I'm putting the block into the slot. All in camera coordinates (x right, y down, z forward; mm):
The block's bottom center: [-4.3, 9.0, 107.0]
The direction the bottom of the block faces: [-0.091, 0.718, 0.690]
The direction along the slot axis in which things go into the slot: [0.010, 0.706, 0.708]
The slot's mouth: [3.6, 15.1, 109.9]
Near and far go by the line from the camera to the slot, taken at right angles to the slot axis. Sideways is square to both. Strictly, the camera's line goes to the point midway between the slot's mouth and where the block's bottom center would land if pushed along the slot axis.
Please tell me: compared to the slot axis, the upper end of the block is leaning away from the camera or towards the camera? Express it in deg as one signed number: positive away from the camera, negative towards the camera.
1
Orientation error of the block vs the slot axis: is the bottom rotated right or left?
Left
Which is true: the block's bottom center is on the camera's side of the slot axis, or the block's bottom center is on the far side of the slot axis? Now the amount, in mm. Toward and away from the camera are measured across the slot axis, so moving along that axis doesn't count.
Far side, 2 mm
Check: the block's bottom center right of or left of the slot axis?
Left
